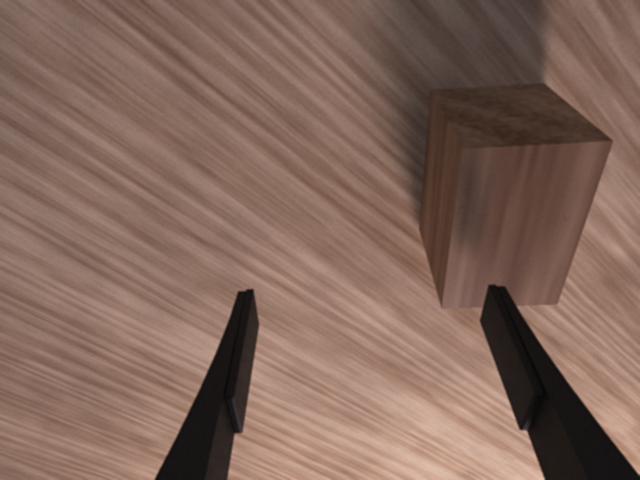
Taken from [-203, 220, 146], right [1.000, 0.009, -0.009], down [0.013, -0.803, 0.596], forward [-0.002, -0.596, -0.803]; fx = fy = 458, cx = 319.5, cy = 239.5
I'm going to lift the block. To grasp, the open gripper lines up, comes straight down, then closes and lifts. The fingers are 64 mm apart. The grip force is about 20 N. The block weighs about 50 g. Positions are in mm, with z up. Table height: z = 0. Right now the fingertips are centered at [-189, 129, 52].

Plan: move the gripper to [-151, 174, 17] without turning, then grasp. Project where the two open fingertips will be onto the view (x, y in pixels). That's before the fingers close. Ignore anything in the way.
[390, 106] and [616, 99]

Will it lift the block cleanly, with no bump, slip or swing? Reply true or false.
true

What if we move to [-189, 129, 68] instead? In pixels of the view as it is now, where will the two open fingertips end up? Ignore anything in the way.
[249, 348] and [499, 344]

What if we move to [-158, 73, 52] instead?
[354, 419] and [535, 417]

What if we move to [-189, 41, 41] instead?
[275, 437] and [428, 435]
